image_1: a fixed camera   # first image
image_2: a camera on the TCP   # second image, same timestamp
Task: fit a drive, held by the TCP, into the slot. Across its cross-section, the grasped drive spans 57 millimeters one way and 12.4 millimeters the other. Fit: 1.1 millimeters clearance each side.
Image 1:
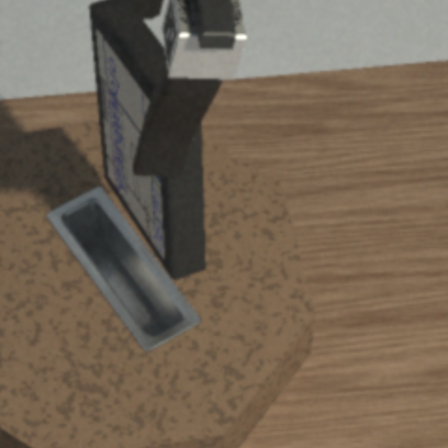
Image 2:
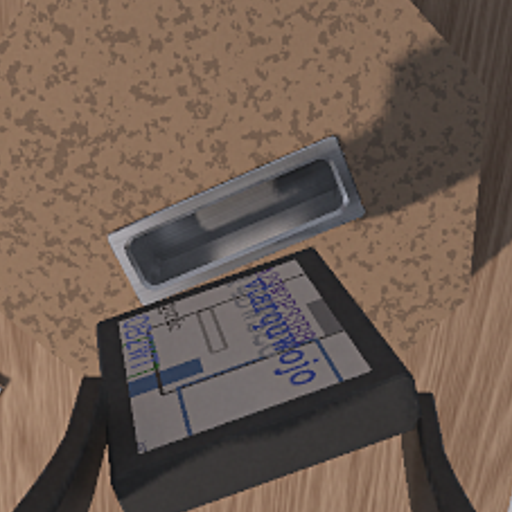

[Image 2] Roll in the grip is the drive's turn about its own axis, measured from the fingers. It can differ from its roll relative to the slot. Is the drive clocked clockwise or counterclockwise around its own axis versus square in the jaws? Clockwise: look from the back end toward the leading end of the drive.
counterclockwise

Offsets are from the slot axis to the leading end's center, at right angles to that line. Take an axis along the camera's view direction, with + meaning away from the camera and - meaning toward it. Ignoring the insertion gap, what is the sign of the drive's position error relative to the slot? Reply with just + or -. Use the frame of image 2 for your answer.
+

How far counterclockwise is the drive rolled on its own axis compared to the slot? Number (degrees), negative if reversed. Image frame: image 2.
-7

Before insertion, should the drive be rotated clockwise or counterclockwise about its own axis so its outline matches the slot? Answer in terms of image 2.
counterclockwise

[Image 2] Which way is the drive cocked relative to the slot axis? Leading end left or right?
left

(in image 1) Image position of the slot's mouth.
[122, 265]

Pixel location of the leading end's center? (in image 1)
[153, 222]

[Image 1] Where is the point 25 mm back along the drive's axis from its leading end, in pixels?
[150, 164]

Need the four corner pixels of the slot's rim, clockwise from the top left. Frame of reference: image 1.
[61, 216], [96, 198], [186, 317], [150, 337]

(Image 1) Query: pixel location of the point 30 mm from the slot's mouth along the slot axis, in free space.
[118, 216]

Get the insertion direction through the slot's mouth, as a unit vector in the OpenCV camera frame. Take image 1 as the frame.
[0.00, 0.46, 0.89]

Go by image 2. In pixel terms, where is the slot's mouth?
[234, 225]

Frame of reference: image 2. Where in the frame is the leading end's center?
[212, 305]

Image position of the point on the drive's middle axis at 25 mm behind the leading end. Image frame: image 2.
[228, 347]

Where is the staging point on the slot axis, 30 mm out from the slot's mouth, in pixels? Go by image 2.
[229, 261]

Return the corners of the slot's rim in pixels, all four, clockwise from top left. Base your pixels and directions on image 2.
[125, 243], [326, 156], [346, 207], [149, 289]

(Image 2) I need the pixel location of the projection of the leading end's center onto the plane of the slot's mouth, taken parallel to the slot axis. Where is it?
[219, 265]

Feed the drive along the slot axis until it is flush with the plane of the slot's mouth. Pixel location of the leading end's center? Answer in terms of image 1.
[156, 271]
